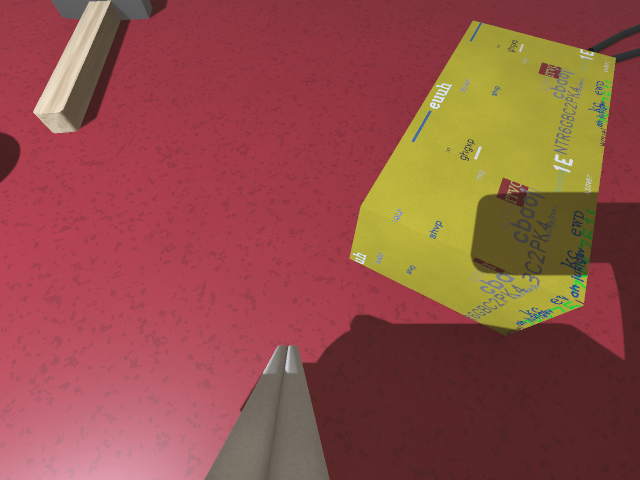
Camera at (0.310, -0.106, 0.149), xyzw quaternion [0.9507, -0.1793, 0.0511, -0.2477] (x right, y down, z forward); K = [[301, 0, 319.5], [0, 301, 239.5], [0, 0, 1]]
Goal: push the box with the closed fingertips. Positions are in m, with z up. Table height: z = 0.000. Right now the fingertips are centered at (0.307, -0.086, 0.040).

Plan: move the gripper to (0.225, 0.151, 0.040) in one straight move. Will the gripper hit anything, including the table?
No

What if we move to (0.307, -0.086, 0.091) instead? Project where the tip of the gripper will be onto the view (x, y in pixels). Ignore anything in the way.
(266, 305)

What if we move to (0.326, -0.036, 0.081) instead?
(283, 147)

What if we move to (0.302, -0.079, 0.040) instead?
(269, 335)

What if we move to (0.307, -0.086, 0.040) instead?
(288, 350)
